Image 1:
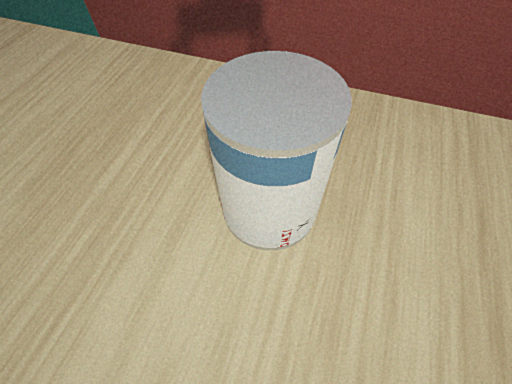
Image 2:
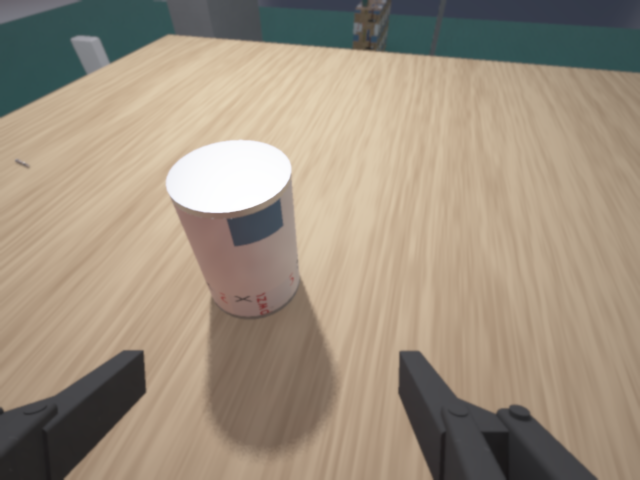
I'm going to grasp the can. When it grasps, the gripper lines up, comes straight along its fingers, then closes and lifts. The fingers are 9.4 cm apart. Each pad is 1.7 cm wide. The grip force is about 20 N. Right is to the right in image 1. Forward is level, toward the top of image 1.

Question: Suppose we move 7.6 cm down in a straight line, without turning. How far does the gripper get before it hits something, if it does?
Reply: All the way
